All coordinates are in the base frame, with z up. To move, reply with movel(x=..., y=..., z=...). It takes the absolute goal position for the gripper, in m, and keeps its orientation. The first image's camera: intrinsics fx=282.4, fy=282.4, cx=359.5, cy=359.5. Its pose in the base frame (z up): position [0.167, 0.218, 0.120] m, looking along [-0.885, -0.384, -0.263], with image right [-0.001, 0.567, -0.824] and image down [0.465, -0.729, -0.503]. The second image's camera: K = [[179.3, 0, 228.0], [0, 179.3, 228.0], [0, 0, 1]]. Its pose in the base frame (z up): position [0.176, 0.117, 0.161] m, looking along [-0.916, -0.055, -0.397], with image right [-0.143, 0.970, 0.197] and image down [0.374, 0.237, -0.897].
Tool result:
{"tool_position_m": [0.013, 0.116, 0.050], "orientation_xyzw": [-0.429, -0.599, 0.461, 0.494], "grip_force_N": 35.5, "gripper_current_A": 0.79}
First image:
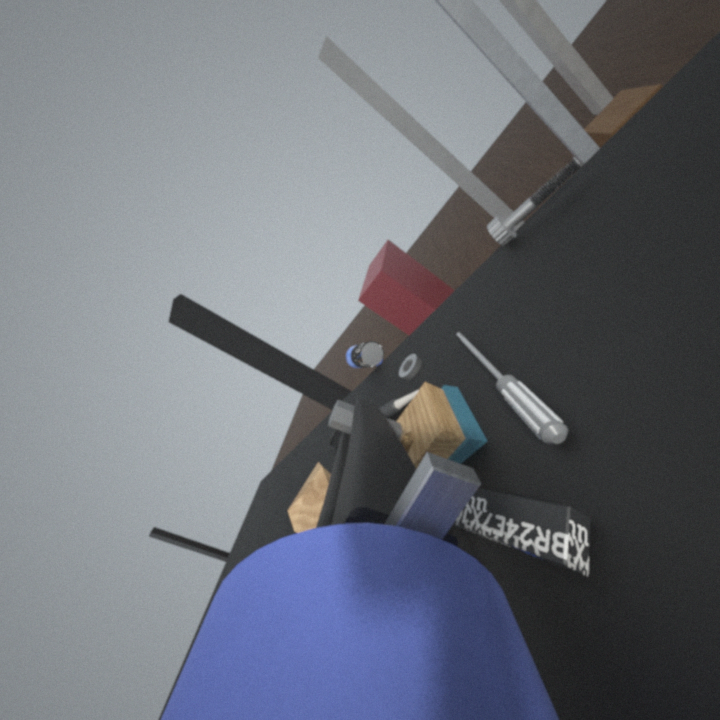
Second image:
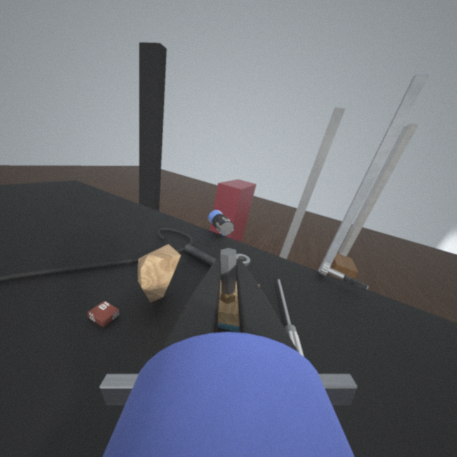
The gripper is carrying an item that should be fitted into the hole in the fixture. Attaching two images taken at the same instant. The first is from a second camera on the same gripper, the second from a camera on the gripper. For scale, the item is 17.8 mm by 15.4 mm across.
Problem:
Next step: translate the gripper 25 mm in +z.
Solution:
movel(x=0.013, y=0.116, z=0.075)
